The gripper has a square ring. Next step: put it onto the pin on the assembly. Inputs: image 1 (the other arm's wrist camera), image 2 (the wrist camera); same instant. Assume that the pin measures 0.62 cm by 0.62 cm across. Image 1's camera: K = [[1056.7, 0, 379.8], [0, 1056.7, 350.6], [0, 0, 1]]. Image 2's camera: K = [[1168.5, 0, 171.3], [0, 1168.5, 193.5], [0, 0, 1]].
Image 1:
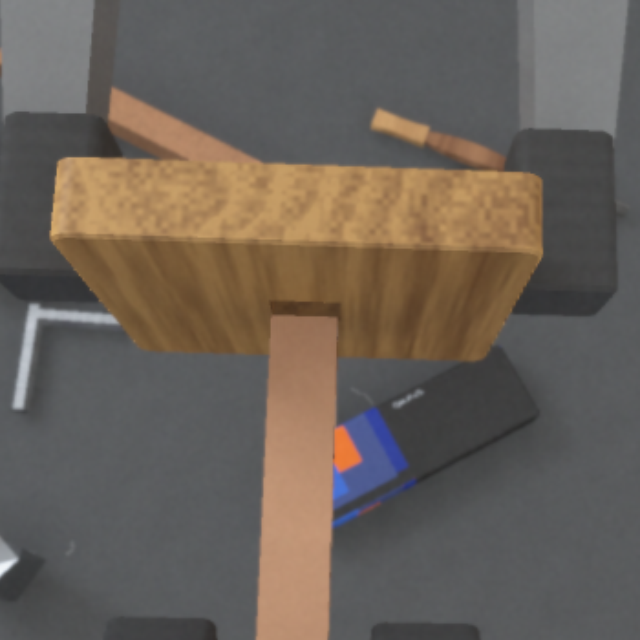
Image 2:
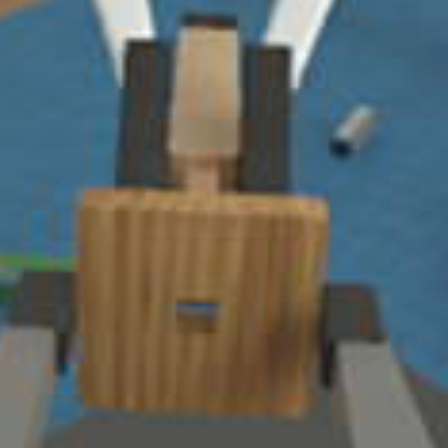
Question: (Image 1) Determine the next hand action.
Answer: It's lined up and straight, so push it straight on.
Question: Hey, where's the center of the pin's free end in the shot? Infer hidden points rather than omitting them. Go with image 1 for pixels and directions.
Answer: (305, 324)
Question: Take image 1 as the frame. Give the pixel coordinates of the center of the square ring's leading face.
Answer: (306, 311)
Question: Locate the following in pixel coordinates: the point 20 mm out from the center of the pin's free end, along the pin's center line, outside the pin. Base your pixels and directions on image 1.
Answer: (312, 132)
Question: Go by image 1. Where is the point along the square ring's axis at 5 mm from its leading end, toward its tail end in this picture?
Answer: (308, 261)
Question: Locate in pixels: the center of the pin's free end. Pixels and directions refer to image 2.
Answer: (197, 290)
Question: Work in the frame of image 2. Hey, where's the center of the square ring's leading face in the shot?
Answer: (197, 294)
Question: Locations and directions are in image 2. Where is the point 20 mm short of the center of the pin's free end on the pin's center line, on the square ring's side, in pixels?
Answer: (194, 361)
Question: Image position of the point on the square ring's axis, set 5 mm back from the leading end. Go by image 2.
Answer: (196, 311)
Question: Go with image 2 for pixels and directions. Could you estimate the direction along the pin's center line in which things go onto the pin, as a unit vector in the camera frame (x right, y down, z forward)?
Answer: [0.04, -0.48, 0.88]
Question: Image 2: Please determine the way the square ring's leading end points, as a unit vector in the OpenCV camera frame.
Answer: [0.05, -0.48, 0.88]
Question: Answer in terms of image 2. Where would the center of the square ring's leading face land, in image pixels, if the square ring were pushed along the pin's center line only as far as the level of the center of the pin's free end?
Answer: (197, 290)
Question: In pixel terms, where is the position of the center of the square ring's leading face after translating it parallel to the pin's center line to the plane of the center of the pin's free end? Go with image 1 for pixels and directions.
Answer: (305, 324)
